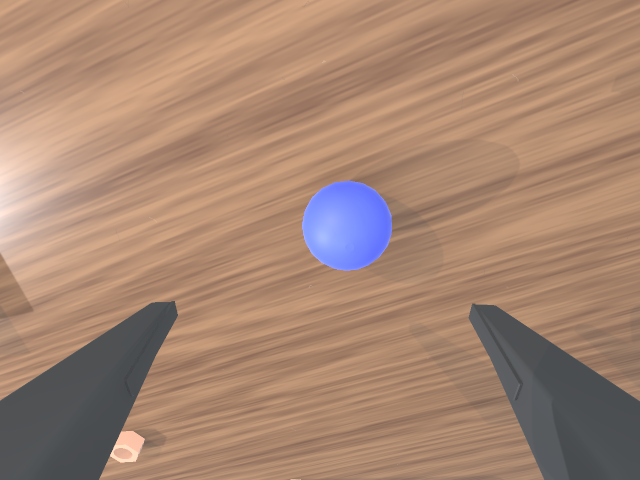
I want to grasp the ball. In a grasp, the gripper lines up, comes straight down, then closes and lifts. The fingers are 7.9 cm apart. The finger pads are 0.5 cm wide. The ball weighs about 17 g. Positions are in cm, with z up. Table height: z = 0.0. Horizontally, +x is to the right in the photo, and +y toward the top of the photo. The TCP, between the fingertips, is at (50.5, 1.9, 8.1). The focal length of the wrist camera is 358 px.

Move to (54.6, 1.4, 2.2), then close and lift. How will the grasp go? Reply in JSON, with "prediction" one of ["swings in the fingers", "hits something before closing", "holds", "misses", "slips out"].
{"prediction": "hits something before closing"}
